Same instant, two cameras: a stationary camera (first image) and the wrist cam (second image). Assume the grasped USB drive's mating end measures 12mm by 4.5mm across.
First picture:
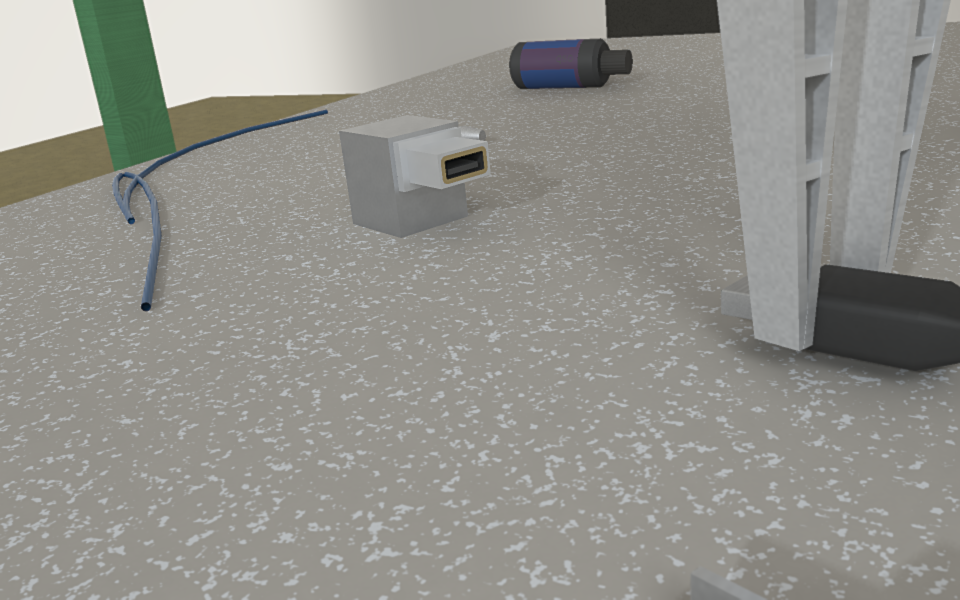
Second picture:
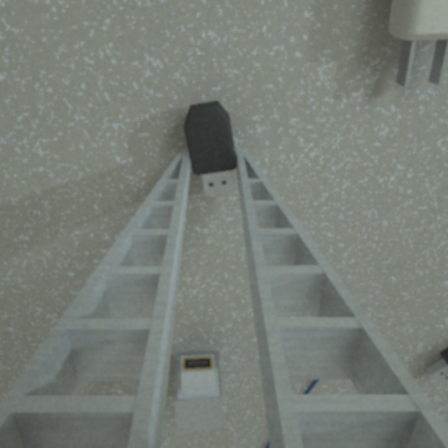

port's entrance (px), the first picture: (464, 164)
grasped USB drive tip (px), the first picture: (736, 292)
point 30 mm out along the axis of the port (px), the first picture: (549, 179)
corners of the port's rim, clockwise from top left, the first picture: (444, 160), (482, 150), (484, 168), (446, 179)
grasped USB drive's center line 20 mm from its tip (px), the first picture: (852, 311)
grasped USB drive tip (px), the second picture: (219, 192)
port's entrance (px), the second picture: (197, 363)
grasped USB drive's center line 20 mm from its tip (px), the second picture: (211, 149)
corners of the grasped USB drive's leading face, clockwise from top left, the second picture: (205, 192), (233, 188), (234, 193), (205, 197)
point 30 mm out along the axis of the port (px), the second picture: (196, 317)
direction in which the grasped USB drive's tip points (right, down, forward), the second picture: [0.16, 0.90, 0.41]
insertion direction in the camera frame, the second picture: [0.01, 0.92, 0.40]
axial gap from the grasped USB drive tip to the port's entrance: 88 mm
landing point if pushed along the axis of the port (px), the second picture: (219, 343)
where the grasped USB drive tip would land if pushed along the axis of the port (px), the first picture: (433, 216)
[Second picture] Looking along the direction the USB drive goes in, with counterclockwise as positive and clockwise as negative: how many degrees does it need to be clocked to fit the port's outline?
3°
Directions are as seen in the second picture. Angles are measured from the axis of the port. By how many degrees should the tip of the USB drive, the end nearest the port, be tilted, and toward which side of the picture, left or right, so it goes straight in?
9° to the left
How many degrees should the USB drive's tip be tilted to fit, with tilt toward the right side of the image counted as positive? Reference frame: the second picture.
-9°
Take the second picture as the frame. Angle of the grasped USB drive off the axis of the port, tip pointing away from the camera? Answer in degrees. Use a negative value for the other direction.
1
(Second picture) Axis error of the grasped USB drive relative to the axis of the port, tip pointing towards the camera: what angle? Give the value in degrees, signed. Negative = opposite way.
-1
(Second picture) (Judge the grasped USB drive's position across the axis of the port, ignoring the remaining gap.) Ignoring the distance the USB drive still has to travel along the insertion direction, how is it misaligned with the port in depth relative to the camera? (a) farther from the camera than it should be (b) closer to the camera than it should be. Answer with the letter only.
a
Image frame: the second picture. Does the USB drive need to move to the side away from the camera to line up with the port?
No
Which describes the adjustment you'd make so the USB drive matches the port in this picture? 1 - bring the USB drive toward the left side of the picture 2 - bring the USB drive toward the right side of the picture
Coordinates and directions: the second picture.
1
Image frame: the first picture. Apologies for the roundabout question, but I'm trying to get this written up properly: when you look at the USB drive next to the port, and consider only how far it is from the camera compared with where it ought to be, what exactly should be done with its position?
Move it farther from the camera
